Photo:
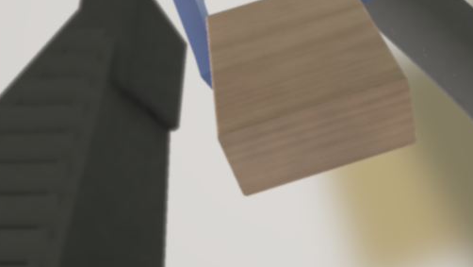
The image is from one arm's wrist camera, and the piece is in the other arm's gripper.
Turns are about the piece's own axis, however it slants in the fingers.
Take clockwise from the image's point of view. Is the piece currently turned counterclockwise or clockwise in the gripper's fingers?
Clockwise
